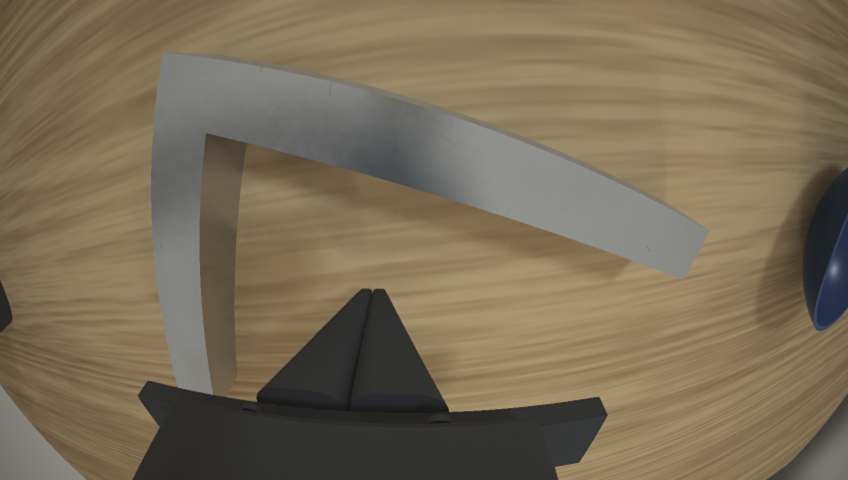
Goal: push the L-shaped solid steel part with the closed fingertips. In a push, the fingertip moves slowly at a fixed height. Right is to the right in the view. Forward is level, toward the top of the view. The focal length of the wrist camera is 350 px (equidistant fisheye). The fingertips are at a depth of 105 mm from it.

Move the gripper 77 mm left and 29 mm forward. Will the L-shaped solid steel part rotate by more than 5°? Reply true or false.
true
